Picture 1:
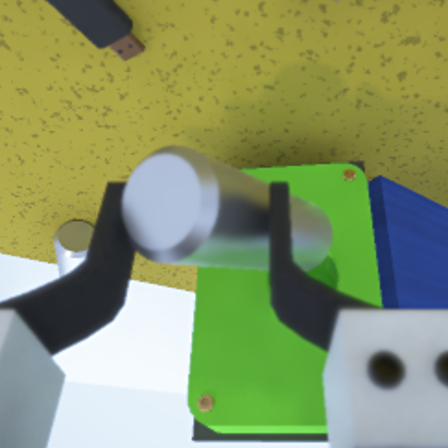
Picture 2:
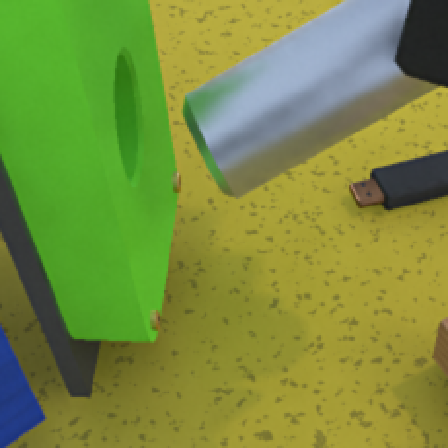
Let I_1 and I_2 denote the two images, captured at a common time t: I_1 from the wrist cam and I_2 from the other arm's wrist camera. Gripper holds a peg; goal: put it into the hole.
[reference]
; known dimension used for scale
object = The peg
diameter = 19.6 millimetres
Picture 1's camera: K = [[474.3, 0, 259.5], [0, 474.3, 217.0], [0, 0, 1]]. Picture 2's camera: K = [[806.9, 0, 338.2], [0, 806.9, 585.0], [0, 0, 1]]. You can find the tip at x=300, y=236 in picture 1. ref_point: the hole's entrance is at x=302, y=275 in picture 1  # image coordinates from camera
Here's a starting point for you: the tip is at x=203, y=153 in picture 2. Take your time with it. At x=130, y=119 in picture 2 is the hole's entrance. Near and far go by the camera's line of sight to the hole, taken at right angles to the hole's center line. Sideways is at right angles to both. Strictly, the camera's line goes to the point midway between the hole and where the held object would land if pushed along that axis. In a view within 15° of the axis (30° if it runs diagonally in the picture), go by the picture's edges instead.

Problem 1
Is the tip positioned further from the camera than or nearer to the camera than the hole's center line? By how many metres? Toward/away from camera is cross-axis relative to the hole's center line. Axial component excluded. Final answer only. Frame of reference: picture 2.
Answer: 0.0033 m further

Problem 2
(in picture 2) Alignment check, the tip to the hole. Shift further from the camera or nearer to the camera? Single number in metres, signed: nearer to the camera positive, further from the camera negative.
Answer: 0.0033
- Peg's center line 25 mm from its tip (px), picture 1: x=261, y=226
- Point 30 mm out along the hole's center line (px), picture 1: x=296, y=225
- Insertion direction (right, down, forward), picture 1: [0.12, 0.50, 0.86]
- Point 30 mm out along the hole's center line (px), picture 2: x=292, y=127
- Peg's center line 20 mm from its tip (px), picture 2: x=296, y=100
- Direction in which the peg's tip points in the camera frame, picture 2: [-0.90, 0.41, 0.16]
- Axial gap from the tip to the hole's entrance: 0.0129 m
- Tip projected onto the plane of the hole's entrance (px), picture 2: x=136, y=150
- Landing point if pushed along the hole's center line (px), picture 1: x=303, y=256
